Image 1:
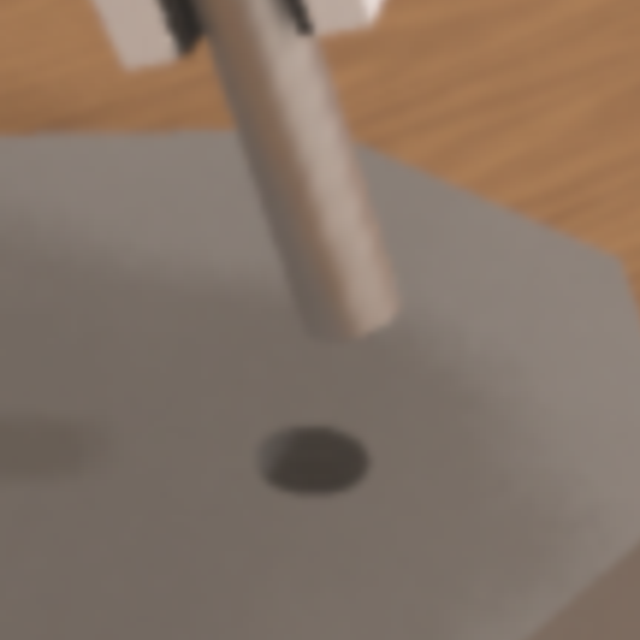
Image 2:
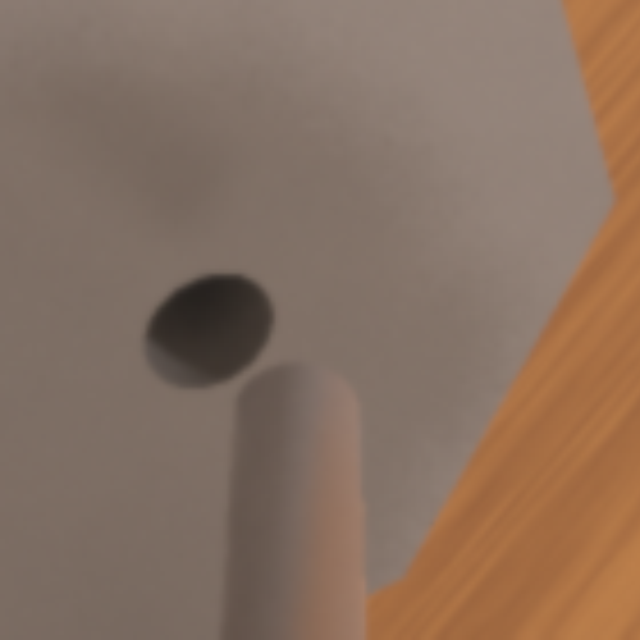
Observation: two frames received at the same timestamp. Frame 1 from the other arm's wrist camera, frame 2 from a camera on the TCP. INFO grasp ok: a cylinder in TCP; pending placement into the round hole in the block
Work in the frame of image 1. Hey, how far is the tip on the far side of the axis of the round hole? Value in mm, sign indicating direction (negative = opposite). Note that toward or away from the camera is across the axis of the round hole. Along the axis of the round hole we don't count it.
2.4
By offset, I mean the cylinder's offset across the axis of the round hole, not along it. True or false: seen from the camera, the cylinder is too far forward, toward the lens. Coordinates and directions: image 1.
False
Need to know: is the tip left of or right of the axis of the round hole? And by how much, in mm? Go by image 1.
2.7 mm right
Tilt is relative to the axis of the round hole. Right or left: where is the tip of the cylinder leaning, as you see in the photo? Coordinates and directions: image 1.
right
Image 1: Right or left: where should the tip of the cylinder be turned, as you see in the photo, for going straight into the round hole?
left
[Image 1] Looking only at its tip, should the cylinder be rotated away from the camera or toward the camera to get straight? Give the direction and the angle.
Away from the camera, 4°
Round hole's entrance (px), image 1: [312, 460]
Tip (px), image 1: [353, 318]
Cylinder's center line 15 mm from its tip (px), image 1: [297, 147]
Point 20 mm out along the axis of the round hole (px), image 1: [320, 245]
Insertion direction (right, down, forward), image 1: [-0.05, 0.80, 0.60]
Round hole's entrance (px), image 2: [209, 331]
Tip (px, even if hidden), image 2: [296, 410]
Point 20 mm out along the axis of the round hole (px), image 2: [301, 552]
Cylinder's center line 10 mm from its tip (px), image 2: [294, 532]
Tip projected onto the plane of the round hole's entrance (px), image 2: [241, 289]
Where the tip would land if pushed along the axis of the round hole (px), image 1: [346, 443]
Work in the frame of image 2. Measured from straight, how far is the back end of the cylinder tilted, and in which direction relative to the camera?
8°, toward the camera
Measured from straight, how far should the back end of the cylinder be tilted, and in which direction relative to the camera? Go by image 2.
8°, away from the camera
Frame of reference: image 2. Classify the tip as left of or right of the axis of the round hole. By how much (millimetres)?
3.1 mm right
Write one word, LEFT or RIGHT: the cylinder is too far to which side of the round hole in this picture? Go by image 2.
RIGHT
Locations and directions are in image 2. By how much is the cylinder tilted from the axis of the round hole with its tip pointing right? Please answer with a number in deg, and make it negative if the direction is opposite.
17
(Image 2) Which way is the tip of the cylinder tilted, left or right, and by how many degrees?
Right, 17 degrees
